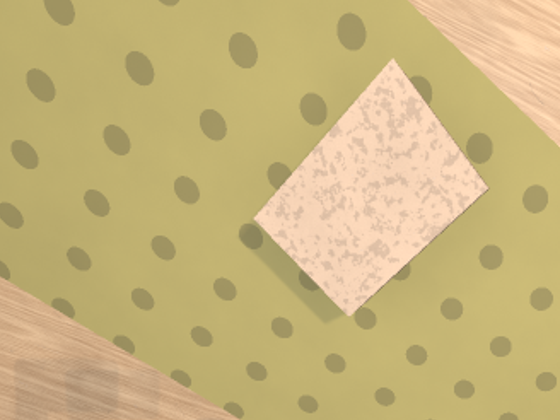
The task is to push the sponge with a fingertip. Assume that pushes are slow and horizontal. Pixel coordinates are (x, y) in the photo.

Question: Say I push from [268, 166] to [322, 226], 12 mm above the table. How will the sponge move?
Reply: It slides, and turns counterclockwise by about 25° (seen from above).
